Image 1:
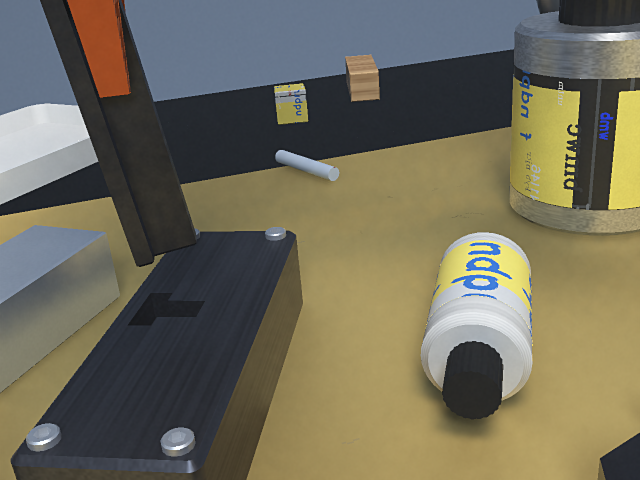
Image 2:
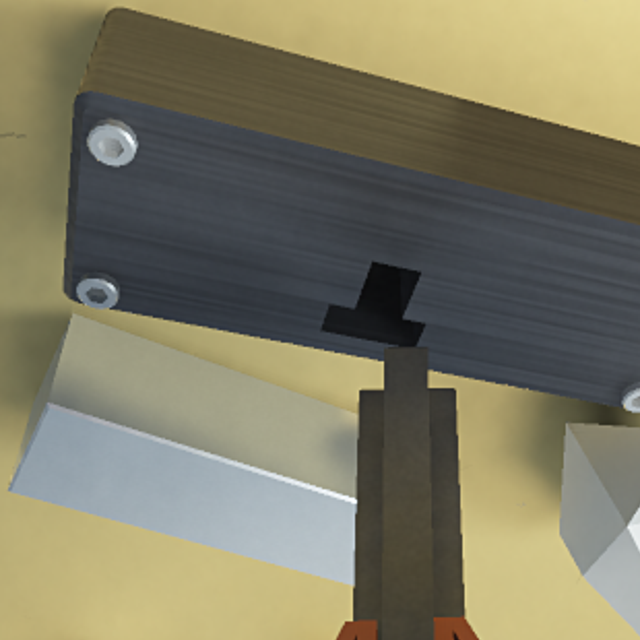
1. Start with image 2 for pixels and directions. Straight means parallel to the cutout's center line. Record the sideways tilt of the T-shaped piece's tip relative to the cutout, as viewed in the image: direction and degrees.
Right, 2°

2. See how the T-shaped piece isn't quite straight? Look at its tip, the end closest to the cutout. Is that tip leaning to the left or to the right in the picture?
Right

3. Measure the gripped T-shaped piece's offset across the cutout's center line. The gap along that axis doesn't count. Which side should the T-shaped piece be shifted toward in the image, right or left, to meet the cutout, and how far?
Left, 3.2 mm

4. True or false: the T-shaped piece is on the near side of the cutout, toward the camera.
True

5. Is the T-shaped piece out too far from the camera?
No

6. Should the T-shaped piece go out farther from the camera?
Yes

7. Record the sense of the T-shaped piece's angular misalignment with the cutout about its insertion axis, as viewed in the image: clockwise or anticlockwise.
anticlockwise

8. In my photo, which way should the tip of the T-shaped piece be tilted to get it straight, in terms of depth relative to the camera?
Away from the camera
